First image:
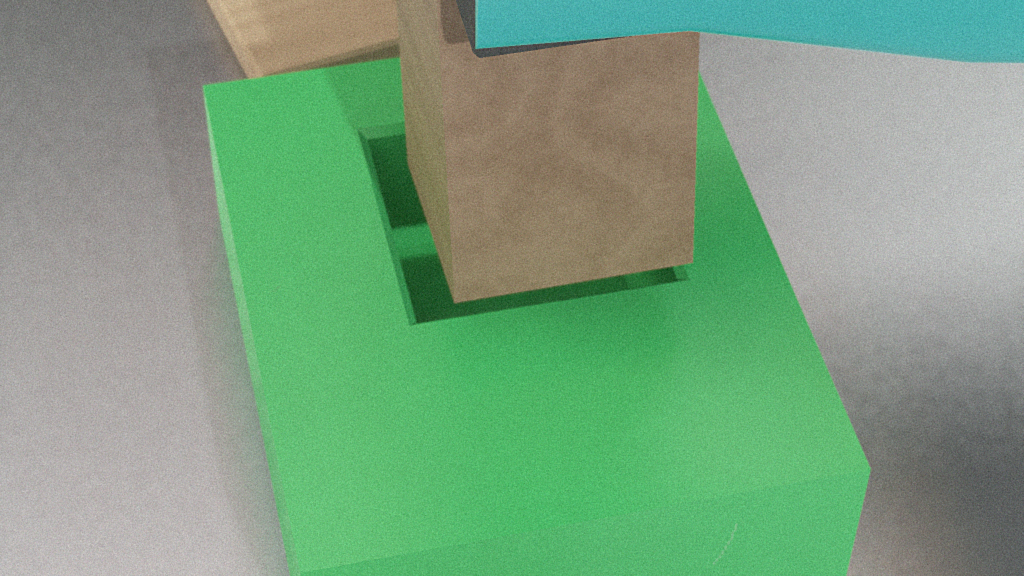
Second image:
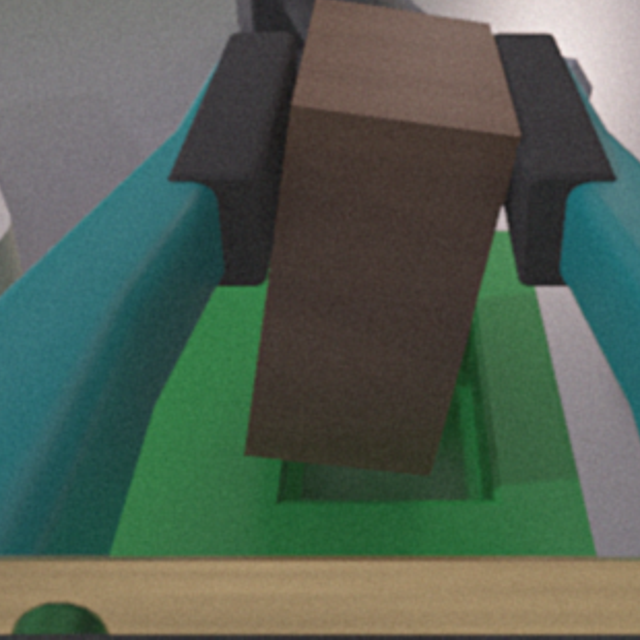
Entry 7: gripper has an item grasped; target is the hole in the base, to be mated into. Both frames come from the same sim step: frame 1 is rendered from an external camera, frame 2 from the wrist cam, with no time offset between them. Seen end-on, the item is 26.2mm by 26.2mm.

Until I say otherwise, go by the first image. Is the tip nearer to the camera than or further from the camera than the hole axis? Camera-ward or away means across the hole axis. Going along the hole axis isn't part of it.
Nearer

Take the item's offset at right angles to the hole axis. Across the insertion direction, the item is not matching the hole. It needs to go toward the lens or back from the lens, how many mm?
Back from the lens, 6.7 mm.

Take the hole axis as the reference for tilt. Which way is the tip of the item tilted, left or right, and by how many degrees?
Right, 3 degrees

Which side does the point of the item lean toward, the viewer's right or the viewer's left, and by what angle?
The viewer's right, 3°

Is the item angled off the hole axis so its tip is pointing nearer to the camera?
Yes

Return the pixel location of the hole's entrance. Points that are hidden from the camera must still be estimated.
(518, 201)

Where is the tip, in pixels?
(545, 211)

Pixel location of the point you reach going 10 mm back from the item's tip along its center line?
(543, 137)

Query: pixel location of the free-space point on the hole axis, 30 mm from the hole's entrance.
(522, 1)

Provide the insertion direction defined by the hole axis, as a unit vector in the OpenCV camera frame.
[-0.01, 0.67, 0.74]

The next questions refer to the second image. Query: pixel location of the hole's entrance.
(390, 389)

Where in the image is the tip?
(343, 373)

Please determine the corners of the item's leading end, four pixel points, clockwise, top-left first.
(274, 291), (422, 309), (430, 476), (243, 455)

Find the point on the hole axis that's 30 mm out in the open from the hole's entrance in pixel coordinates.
(389, 245)

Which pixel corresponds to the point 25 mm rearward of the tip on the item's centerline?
(367, 251)

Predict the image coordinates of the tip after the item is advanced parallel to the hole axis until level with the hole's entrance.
(344, 398)

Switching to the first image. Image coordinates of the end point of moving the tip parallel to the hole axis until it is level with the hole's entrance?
(544, 244)
